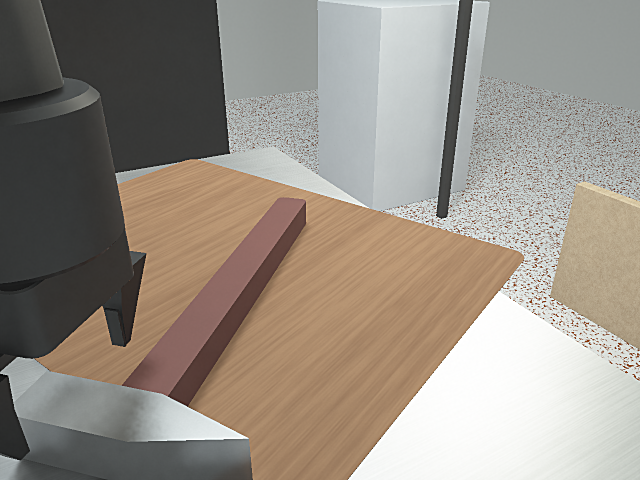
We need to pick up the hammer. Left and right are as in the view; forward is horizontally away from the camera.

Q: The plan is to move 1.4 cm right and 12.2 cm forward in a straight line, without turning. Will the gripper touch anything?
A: No.
